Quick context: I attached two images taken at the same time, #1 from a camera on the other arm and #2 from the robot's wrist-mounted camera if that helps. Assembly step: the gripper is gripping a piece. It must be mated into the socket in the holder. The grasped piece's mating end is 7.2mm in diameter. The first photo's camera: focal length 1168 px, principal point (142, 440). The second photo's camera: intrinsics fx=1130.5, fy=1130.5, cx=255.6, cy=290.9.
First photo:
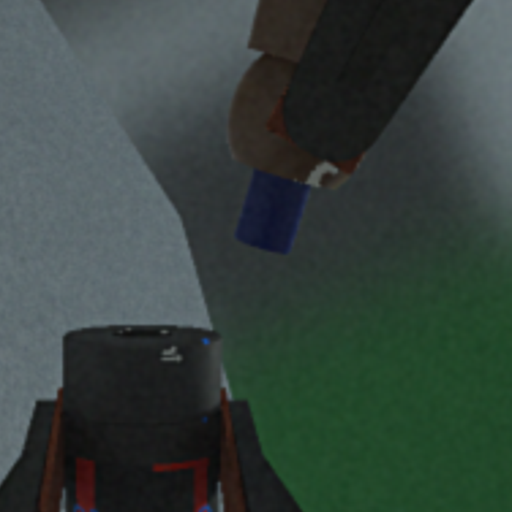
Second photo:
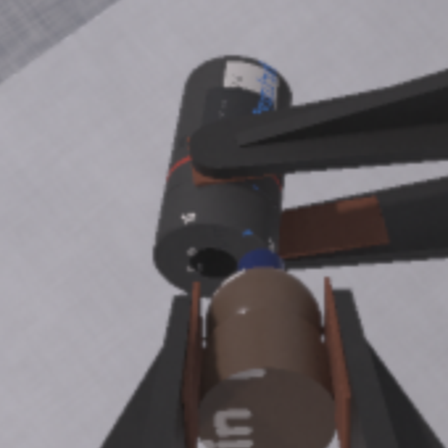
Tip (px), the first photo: (261, 245)
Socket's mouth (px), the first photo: (142, 333)
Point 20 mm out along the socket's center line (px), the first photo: (142, 179)
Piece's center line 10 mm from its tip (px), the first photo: (286, 164)
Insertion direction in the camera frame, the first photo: [0.00, 0.98, 0.22]
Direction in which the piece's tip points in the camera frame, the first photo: [-0.27, 0.91, 0.32]
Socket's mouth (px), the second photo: (213, 263)
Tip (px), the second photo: (261, 267)
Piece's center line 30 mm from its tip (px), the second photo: (266, 399)
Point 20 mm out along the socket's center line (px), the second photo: (199, 360)
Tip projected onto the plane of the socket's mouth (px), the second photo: (268, 208)
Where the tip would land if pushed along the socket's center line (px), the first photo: (259, 343)

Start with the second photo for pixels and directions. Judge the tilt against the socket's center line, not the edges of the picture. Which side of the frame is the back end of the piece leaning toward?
Right

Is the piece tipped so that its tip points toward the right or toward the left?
Its tip points toward the left.

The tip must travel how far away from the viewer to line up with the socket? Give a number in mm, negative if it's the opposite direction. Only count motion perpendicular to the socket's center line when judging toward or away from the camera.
15.8

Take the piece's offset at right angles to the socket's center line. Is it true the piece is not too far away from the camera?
Yes

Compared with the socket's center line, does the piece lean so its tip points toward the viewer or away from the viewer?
Away

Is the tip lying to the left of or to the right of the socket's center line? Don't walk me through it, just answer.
Right

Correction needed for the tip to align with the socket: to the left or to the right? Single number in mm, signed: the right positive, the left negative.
-7.7

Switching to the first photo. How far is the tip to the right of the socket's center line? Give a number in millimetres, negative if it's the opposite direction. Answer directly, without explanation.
15.0

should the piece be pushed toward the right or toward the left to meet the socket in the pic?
toward the left
